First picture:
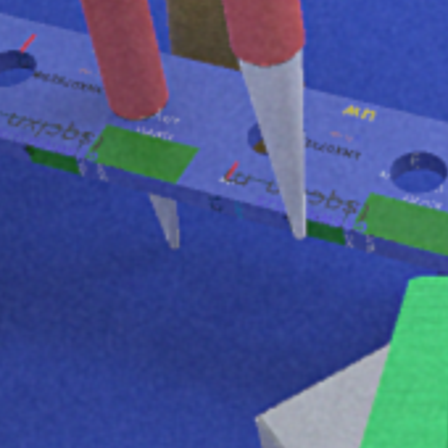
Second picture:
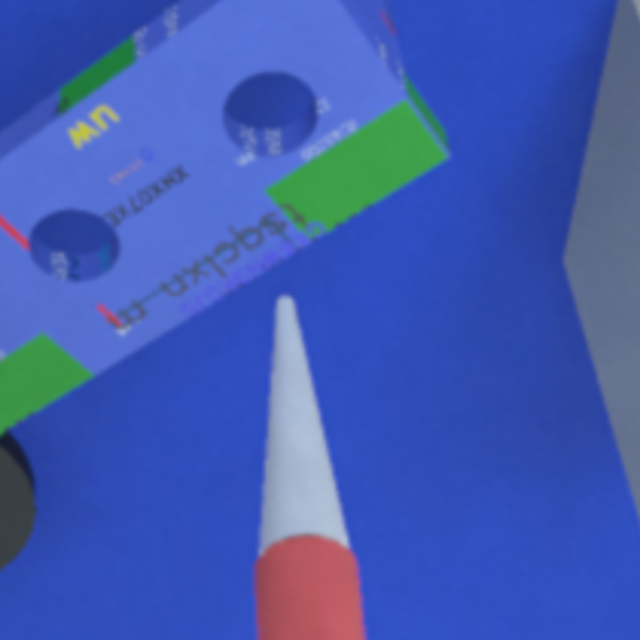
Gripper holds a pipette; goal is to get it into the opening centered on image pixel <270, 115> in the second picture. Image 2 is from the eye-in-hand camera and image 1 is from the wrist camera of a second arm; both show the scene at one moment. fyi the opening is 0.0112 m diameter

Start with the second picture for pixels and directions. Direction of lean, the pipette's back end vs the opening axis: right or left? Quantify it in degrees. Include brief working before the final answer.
Tip at x=285, y=303
50 mm back along its center line: x=308, y=610
If it were straight, that would be at x=330, y=612
The difference has a component of 21.3 px left
At about 8.89 px/mm, that's 21.3 / 8.89 = 2.4 mm
Its back end leans asin(2.4 / 50) = 3° that way, so its tip points right
=> Left, 3 degrees

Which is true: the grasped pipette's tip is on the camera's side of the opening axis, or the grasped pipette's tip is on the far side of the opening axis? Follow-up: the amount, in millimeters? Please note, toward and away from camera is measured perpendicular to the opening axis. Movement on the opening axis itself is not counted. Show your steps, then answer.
The second picture: tip at x=285, y=303, opening at x=270, y=115
The first picture: tip at x=300, y=234, opening at x=418, y=172
Let g be the gap along the axis, d the offset away from the second picture's camera, and s the offset to the right in the second picture
s ≈ -1.7 mm
In the second picture it looks 22.6 mm out along the axis: 0.59 g + 0.81 d + 0.01 s = 22.6
In the first picture it looks -10.1 mm out along the axis: 0.7 g - 0.44 d - 0.56 s = -10.1
Solving: g = 1.2 mm, d = 27.0 mm
=> Far side, 27.0 mm

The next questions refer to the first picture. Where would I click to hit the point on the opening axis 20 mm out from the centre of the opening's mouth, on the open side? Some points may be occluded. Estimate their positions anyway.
x=414, y=94

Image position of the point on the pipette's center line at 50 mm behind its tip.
x=263, y=11

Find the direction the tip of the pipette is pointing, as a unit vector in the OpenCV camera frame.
[0.02, 0.69, 0.72]

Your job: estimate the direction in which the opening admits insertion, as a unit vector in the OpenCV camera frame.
[0.00, 0.65, 0.76]

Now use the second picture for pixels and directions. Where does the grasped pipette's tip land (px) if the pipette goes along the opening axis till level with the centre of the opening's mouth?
x=284, y=296

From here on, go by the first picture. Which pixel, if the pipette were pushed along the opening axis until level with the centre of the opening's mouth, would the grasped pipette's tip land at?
x=300, y=239

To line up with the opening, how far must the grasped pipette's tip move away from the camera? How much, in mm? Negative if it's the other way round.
14.1

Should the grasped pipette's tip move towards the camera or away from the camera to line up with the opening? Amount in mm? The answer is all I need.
Away, 14.1 mm

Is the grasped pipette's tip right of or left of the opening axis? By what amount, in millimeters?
Left, 23.1 mm

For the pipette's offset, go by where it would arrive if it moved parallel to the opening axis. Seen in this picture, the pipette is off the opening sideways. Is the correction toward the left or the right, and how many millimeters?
Toward the right, 23.1 mm
